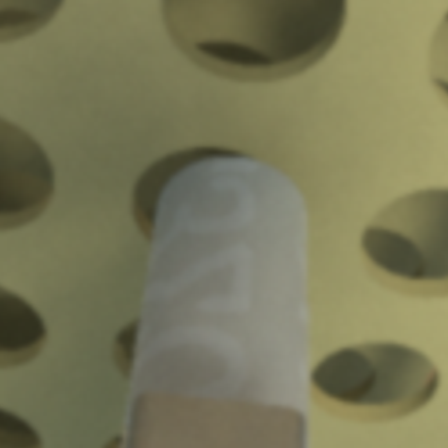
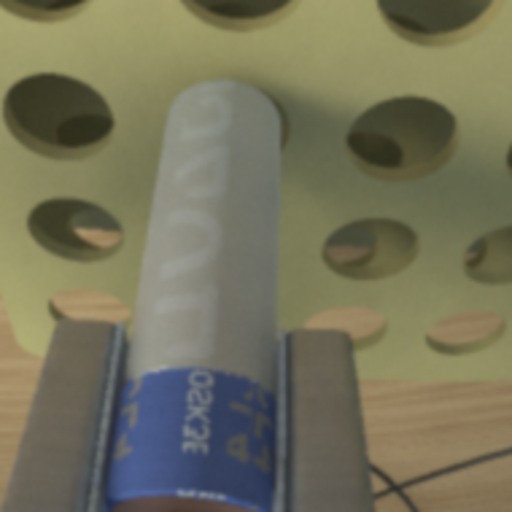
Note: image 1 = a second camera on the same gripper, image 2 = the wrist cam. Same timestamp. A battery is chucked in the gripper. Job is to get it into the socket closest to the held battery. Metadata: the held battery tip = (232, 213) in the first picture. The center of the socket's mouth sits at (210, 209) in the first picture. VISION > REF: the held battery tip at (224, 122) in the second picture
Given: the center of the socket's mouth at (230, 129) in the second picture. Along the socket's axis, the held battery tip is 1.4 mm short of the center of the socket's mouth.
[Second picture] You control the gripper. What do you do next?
Shift the battery 1.1 mm right and 2.6 mm to the far side. Then slide it straight in.
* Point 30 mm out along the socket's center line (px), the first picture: (192, 400)
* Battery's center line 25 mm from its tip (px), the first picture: (221, 368)
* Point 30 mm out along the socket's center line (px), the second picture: (221, 273)
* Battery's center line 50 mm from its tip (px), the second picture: (199, 402)
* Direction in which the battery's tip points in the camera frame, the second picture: [0.07, -0.69, 0.72]
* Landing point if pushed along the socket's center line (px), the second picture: (224, 117)
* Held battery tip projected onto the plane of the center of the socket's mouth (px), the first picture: (232, 206)

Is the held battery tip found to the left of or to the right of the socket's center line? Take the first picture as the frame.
Right

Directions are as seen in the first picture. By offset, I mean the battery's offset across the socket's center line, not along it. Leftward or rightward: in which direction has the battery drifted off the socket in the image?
Rightward
